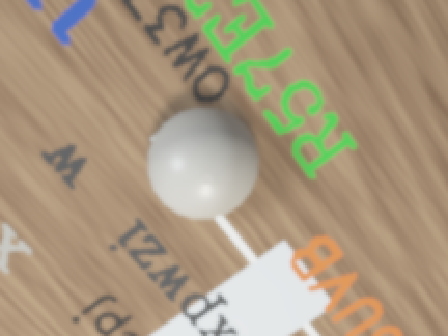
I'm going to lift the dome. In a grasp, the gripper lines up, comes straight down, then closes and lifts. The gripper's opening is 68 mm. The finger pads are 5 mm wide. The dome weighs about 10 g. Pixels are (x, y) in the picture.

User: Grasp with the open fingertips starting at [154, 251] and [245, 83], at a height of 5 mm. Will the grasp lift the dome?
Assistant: Yes.
